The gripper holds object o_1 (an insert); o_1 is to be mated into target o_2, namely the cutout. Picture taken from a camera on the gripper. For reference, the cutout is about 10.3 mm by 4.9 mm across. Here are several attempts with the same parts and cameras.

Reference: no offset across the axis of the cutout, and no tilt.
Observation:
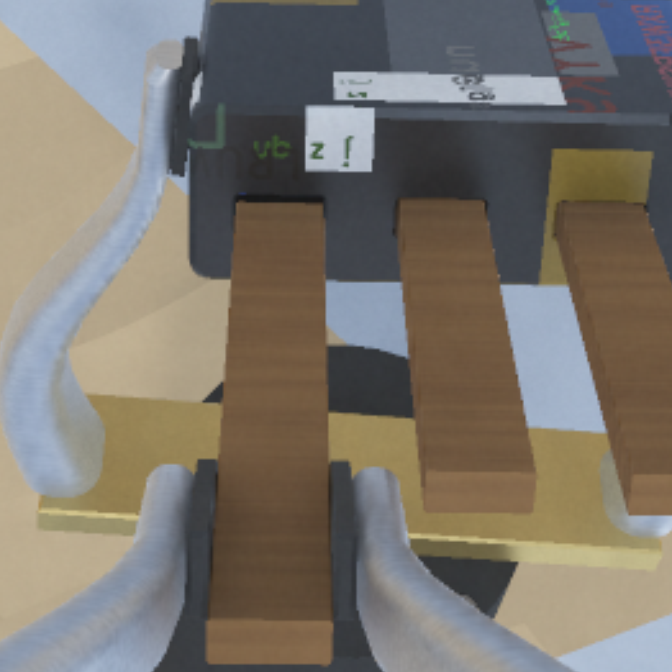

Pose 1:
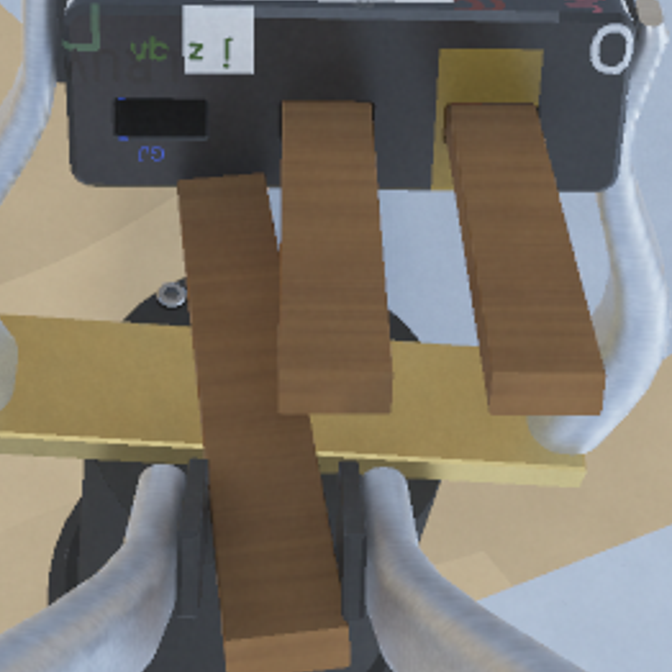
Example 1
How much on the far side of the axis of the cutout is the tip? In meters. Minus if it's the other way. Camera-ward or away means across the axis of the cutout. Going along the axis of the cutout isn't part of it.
0.0075

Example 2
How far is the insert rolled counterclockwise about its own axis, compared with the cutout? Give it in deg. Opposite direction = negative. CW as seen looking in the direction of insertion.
2.8

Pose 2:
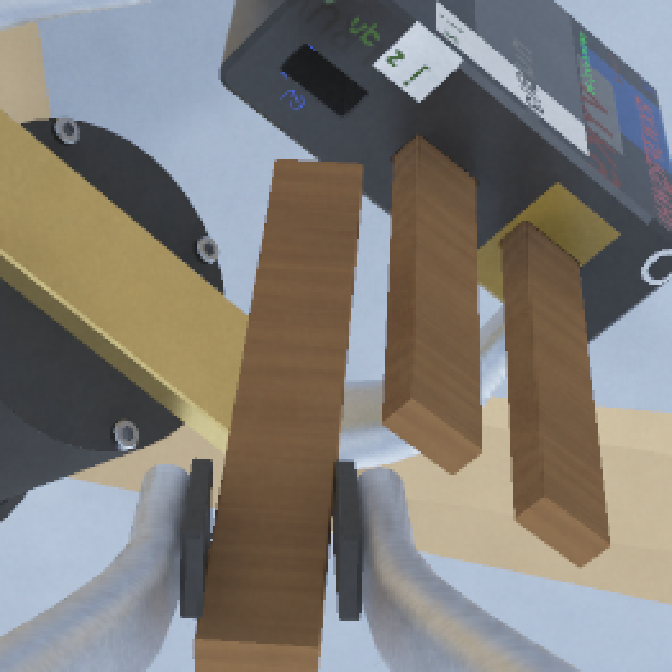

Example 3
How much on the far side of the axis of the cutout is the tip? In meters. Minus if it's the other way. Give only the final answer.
0.0015

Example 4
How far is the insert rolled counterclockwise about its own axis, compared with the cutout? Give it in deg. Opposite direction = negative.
39.7

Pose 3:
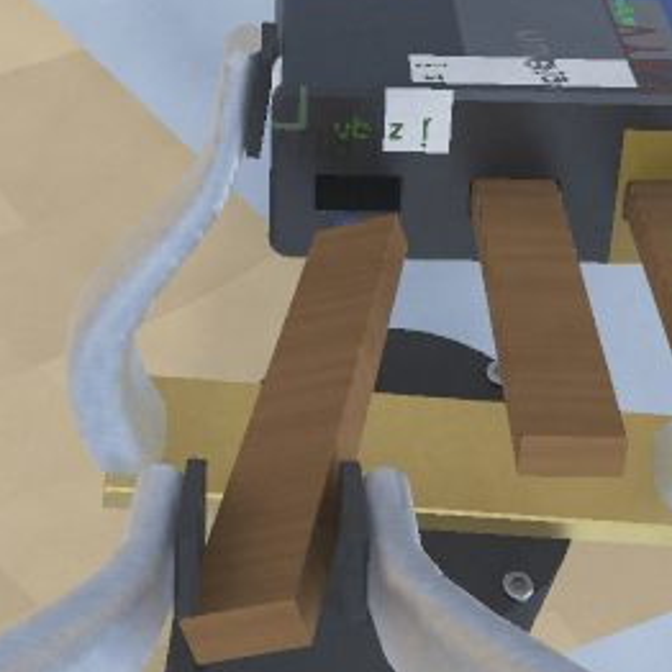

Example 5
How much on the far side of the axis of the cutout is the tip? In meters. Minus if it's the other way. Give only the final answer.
0.0017

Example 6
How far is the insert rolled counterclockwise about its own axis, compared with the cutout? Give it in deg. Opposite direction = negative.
20.7

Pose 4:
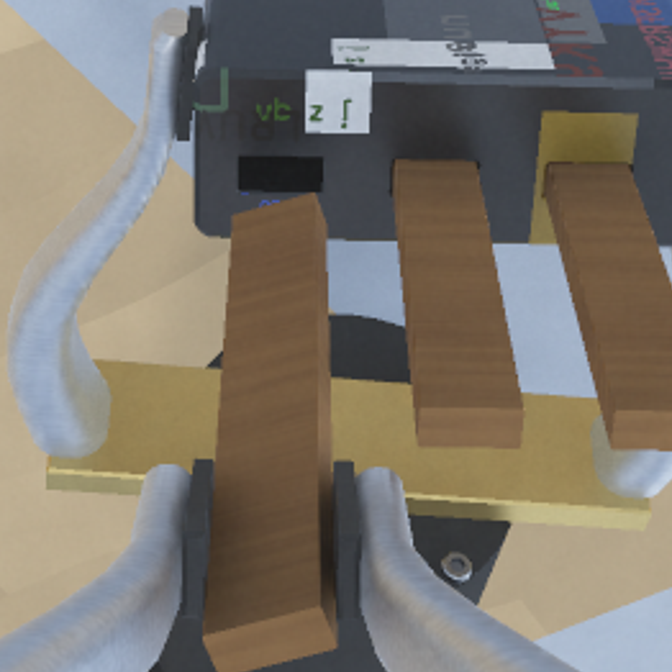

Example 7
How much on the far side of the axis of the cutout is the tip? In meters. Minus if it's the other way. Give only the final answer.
0.0000

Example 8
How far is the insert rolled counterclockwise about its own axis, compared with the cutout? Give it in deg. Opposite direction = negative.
19.3

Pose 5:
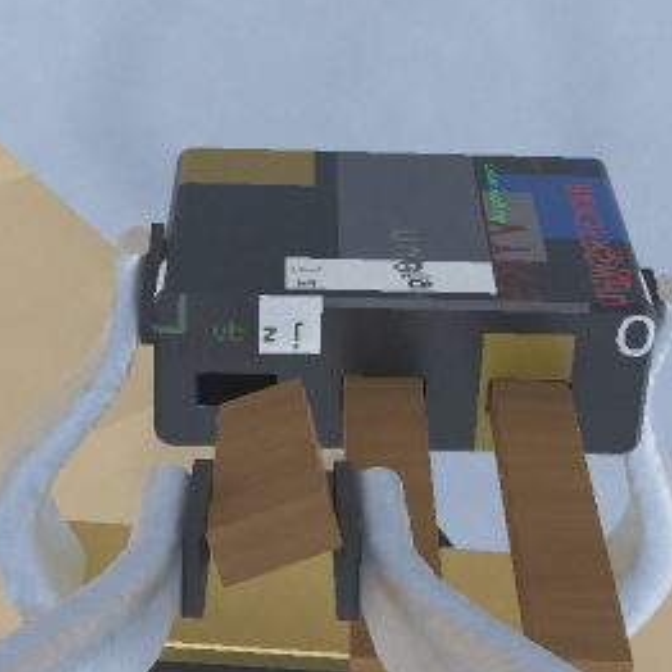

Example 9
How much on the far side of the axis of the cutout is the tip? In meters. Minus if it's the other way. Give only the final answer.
-0.0073

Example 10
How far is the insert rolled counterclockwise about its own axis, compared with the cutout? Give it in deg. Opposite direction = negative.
19.9

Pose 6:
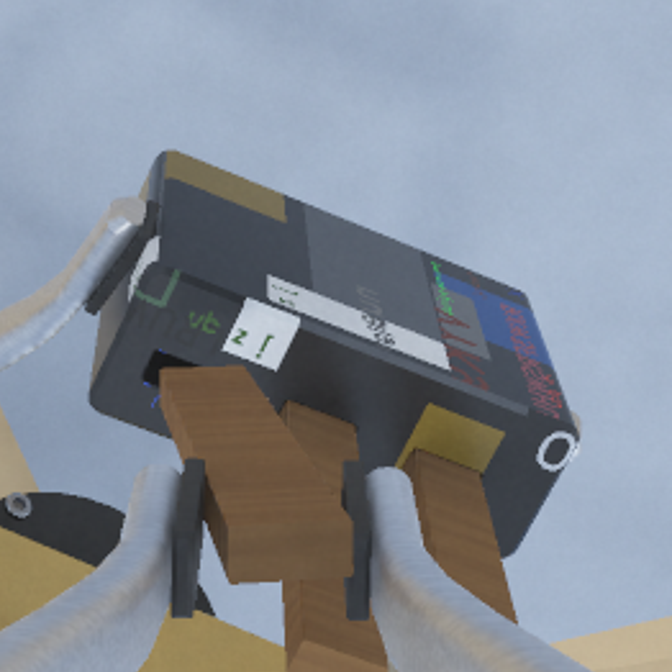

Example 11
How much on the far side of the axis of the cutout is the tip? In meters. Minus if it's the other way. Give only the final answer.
-0.0100

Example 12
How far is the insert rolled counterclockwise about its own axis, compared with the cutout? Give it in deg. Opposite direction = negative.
23.3

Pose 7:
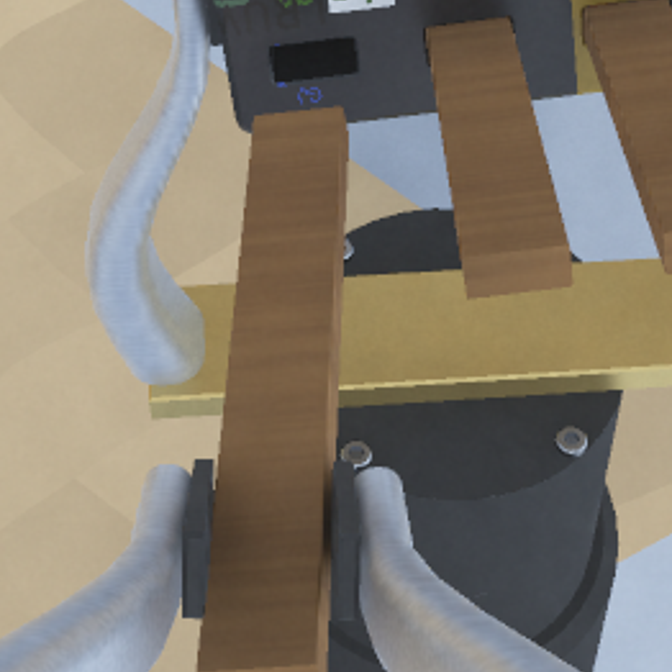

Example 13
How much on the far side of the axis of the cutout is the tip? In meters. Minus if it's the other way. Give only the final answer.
0.0002

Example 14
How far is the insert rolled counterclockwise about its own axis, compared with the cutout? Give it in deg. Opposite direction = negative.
2.4
